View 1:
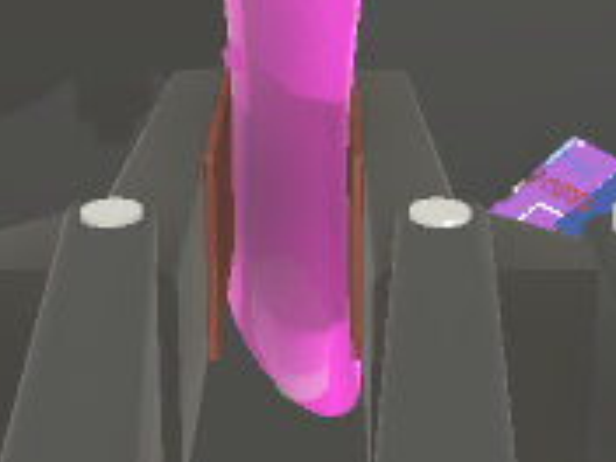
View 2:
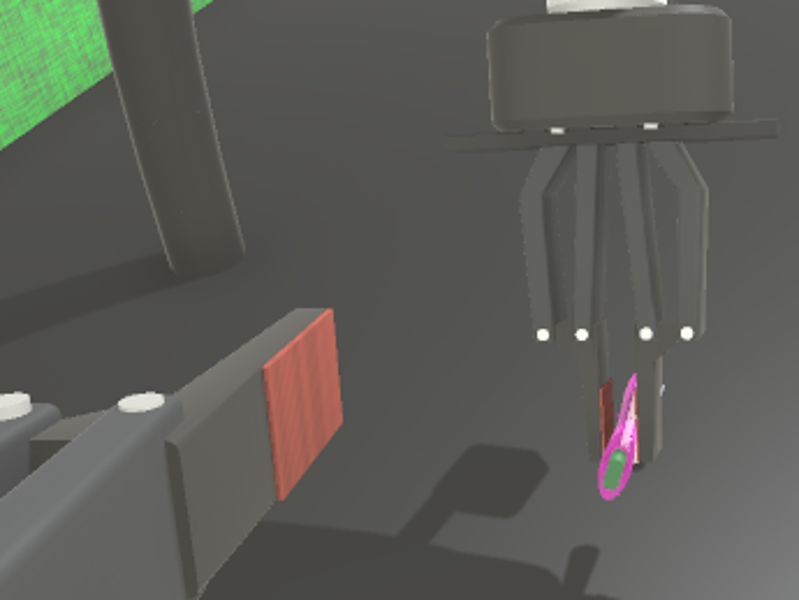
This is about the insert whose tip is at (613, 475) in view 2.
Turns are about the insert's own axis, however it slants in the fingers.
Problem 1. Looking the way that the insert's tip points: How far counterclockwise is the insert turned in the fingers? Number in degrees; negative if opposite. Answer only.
19

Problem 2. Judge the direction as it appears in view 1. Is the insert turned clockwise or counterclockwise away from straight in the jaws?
Counterclockwise

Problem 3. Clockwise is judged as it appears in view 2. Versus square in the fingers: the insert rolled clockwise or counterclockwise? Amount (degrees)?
Clockwise, 19 degrees

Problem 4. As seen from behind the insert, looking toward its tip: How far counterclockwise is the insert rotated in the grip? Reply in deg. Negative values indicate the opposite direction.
19
